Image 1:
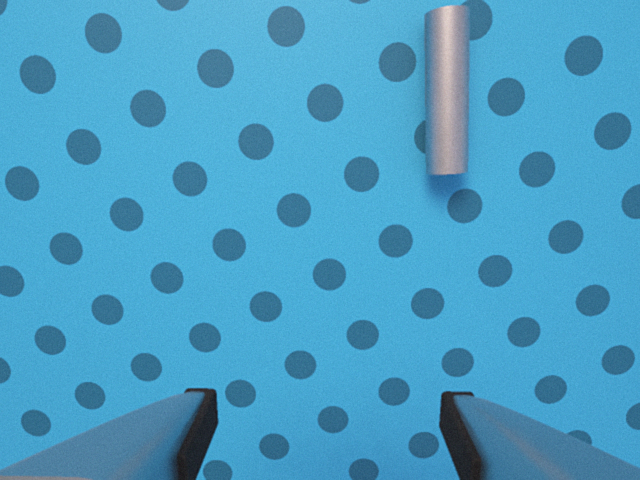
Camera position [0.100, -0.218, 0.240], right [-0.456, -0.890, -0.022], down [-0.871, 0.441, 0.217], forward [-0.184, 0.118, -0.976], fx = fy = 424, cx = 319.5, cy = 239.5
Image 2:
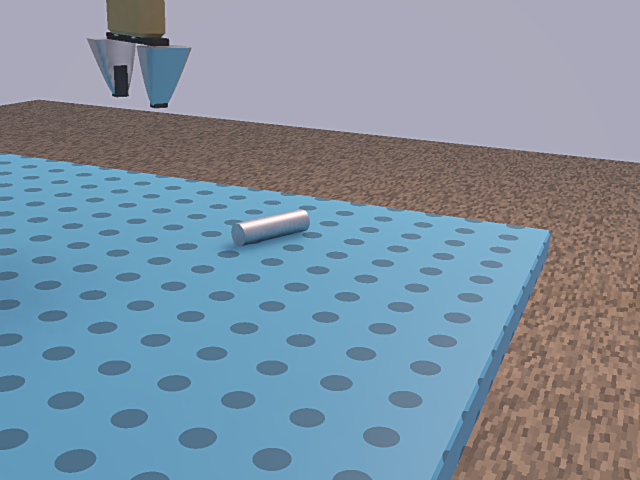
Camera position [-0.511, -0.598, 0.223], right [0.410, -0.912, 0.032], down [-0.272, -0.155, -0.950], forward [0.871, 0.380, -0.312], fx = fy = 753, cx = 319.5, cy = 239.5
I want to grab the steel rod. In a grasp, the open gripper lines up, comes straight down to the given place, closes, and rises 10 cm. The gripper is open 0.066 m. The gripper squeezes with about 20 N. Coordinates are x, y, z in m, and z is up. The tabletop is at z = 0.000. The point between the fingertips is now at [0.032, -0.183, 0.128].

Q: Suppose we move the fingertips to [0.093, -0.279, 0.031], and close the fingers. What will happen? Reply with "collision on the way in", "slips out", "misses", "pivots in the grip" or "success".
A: misses

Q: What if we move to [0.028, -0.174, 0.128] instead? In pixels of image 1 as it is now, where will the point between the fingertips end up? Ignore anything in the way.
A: [305, 433]

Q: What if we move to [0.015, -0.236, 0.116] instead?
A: [501, 363]

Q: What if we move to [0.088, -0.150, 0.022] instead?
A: [224, 226]

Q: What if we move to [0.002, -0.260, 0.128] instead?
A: [610, 386]

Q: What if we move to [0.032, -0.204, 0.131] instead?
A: [392, 387]

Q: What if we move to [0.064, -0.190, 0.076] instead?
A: [306, 260]

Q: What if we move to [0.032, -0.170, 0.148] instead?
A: [280, 476]

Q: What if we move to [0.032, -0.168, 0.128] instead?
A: [282, 428]
